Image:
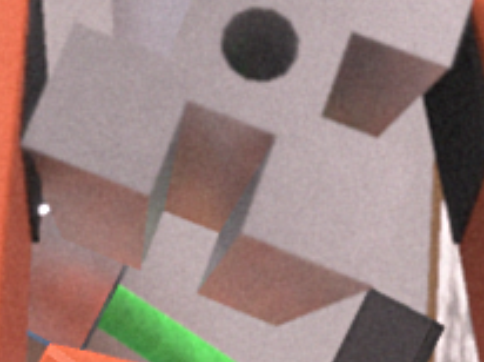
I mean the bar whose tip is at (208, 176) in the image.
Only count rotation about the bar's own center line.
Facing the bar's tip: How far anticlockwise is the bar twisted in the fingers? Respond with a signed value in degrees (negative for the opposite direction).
21.9
